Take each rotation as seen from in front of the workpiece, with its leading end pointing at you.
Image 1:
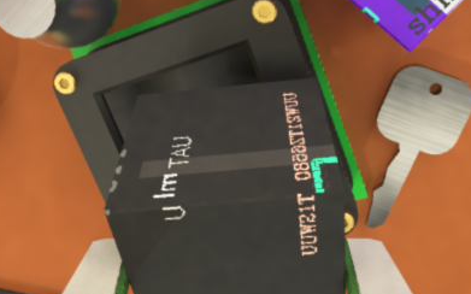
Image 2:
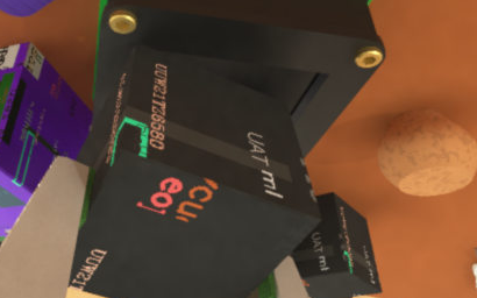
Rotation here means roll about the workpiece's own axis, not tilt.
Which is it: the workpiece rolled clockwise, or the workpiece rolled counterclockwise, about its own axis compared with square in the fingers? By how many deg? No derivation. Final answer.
Clockwise, 7 degrees

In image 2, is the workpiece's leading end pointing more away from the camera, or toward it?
Away
